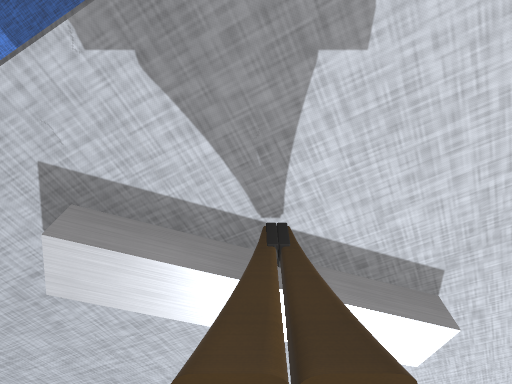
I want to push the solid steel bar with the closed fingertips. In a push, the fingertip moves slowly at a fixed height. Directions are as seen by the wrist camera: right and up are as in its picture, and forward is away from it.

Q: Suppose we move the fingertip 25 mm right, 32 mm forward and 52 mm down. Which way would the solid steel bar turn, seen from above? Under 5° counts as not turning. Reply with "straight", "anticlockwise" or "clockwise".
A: clockwise

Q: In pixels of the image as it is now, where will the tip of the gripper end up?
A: (312, 310)

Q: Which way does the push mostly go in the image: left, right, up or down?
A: down

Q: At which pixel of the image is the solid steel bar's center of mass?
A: (264, 295)
